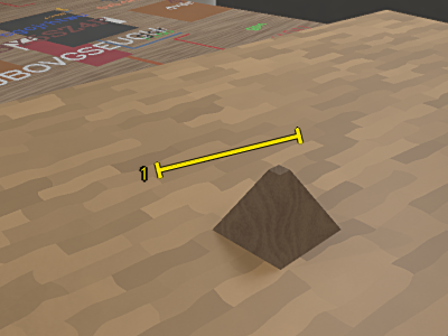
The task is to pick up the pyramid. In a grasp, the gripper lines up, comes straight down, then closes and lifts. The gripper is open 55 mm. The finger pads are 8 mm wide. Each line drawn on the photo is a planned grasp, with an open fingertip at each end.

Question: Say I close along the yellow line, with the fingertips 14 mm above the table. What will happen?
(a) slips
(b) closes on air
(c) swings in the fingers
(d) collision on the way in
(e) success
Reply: b
